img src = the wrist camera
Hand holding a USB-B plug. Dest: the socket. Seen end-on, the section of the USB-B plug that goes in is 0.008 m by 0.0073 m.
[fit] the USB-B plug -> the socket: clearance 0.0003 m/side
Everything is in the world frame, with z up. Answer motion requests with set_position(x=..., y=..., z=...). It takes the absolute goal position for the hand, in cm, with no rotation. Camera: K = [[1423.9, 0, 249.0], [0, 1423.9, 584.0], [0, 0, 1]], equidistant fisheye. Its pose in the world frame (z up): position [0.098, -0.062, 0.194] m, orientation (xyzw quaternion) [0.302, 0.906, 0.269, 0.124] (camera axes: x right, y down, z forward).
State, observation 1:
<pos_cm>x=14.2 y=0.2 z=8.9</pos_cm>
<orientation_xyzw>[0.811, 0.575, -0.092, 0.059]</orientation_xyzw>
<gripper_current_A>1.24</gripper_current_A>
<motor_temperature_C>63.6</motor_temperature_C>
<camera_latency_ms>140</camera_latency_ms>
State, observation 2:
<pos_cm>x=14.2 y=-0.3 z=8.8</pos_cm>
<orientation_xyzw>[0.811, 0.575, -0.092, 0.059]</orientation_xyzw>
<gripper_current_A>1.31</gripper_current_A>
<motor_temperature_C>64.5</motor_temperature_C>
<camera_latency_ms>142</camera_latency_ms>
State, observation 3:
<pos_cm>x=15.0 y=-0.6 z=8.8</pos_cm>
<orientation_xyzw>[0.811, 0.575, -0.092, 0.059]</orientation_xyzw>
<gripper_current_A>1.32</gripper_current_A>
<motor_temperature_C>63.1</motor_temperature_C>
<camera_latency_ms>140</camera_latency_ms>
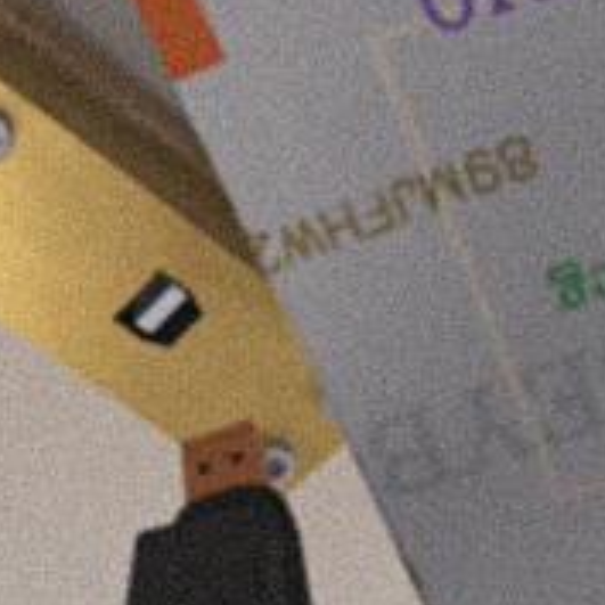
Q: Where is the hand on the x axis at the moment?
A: 15.0
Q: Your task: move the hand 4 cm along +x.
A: set_position(x=19.0, y=-0.6, z=8.8)
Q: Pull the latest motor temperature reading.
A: 63.1 C
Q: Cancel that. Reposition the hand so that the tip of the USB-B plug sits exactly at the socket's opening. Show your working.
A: Now at x=15.0 y=-0.6 z=8.8
Move by x=0.2 y=-1.2 z=-1.8
x: 15.0 + 0.2 = 15.2
y: -0.6 - 1.2 = -1.8
z: 8.8 - 1.8 = 7.0
Answer: set_position(x=15.2, y=-1.8, z=7.0)
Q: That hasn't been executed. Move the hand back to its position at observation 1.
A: set_position(x=14.2, y=0.2, z=8.9)
